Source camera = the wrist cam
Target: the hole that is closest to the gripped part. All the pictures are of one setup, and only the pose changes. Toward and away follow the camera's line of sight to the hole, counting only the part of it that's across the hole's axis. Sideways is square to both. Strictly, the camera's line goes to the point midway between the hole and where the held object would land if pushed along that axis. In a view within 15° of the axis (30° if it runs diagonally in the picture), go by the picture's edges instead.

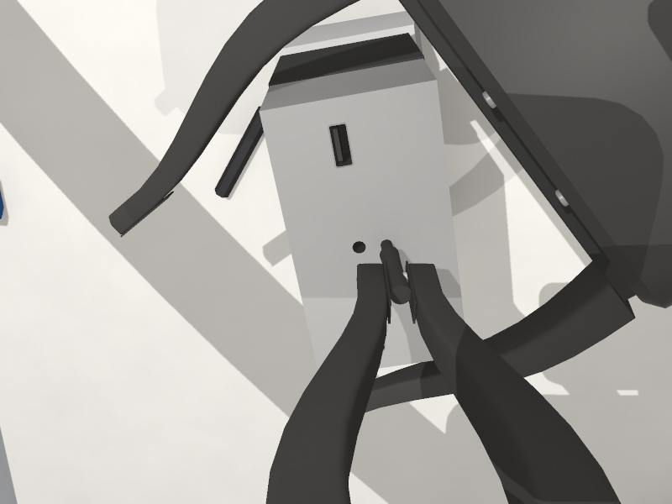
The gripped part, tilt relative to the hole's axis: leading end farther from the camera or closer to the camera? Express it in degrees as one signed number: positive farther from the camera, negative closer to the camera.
-2
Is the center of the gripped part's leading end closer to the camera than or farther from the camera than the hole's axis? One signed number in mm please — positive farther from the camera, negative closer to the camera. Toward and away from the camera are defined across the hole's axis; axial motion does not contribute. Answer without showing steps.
0
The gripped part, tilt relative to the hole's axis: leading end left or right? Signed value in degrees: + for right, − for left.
-3
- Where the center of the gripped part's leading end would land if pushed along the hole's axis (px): (386, 244)
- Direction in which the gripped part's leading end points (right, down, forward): [-0.06, -0.44, 0.89]

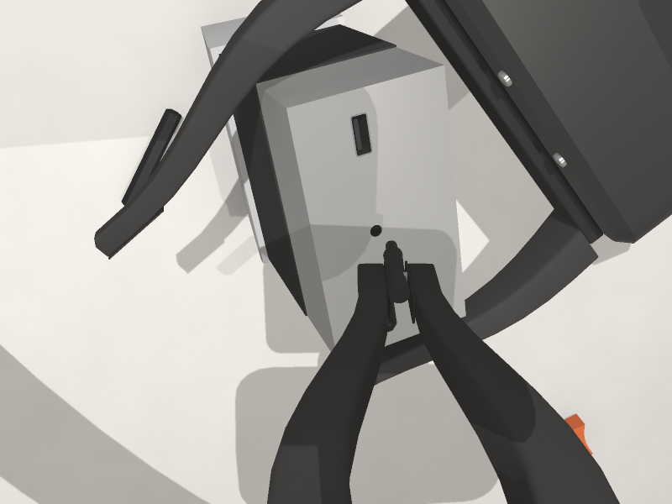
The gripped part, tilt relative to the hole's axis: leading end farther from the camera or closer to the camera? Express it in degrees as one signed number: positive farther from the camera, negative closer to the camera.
15
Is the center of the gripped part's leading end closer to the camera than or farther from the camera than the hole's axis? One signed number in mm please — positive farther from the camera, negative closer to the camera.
0
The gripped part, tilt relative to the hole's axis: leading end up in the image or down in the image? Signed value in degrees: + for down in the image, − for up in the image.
-15
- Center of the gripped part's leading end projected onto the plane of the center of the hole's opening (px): (375, 230)
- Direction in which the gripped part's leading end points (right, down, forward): [0.00, -0.43, 0.90]

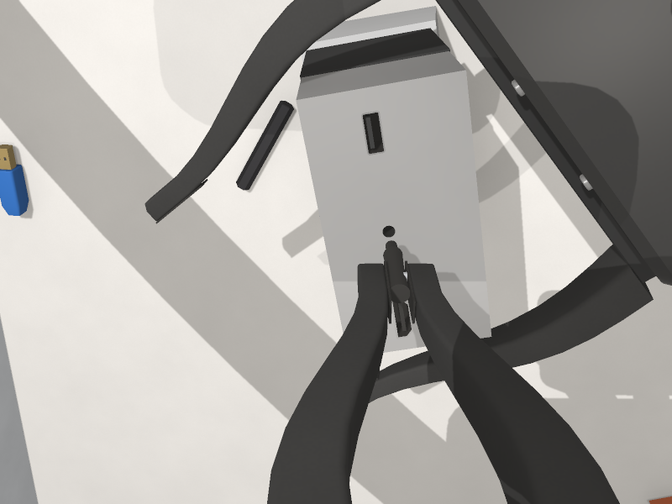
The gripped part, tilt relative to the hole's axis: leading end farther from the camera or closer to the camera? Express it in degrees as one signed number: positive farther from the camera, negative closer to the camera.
0
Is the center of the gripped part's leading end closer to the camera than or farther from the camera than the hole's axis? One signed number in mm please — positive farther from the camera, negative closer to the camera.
0
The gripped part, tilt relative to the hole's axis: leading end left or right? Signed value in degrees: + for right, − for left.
0
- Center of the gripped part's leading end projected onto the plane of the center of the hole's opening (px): (388, 231)
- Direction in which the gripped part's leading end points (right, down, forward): [0.00, -0.43, 0.90]

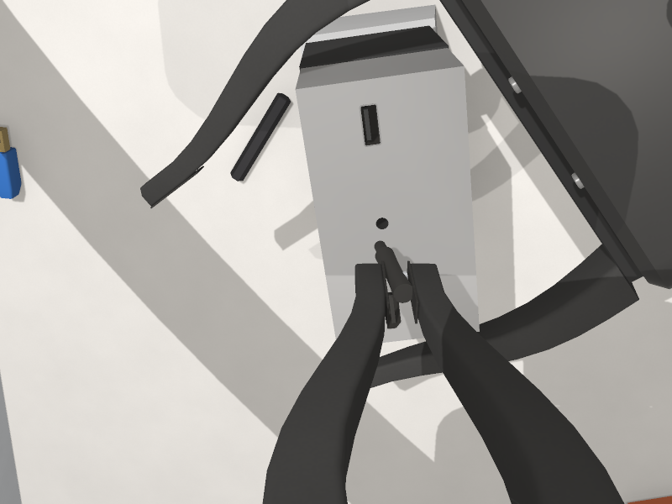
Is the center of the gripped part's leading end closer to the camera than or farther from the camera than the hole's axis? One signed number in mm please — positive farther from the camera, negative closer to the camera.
1
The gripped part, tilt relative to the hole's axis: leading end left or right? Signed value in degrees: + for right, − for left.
-9
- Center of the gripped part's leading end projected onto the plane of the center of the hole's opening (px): (377, 227)
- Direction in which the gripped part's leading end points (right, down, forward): [-0.15, -0.42, 0.89]

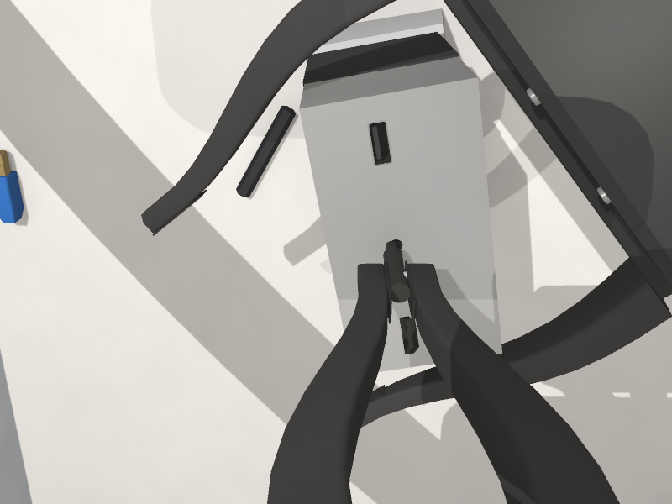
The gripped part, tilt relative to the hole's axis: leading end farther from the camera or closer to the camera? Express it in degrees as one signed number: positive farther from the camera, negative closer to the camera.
1
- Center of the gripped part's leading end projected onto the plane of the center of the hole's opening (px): (391, 245)
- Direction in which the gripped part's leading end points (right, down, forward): [0.00, -0.42, 0.91]

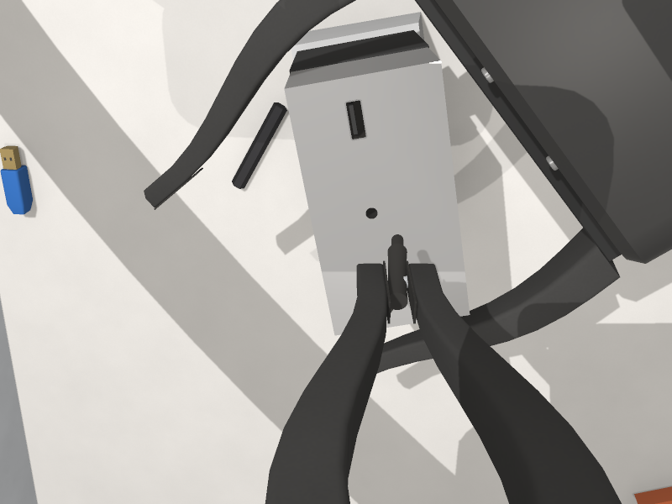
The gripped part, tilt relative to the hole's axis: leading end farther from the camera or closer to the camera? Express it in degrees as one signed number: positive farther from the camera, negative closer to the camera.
-9
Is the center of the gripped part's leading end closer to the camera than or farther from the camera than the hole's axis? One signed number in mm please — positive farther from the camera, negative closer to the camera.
-1
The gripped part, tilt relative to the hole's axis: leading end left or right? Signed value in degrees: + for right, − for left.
6
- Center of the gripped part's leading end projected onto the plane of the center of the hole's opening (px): (390, 208)
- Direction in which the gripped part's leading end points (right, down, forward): [0.08, -0.56, 0.83]

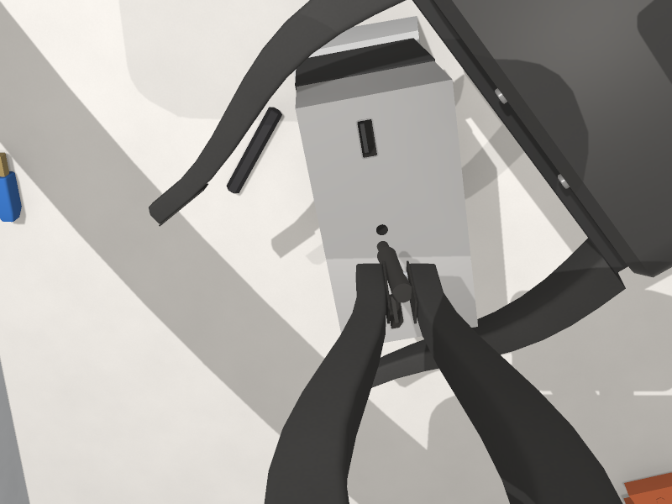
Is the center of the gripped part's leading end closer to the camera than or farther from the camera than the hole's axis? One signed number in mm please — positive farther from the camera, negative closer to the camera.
-6
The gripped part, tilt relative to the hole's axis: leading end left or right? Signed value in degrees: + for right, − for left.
-4
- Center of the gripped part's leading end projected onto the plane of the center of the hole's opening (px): (374, 214)
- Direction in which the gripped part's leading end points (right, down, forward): [-0.12, -0.42, 0.90]

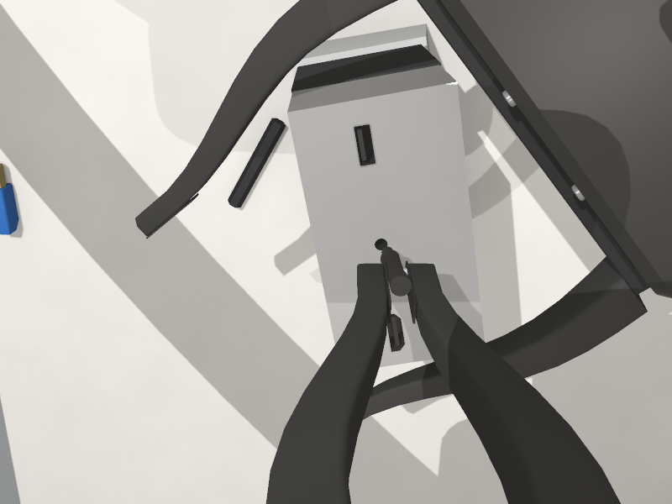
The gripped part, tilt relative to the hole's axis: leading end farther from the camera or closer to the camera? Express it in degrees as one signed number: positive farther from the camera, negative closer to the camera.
6
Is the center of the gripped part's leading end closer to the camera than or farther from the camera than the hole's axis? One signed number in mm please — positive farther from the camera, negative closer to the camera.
0
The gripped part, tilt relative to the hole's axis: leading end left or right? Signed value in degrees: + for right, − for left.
-3
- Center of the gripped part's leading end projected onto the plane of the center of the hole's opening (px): (385, 242)
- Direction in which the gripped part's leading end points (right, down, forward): [-0.05, -0.29, 0.95]
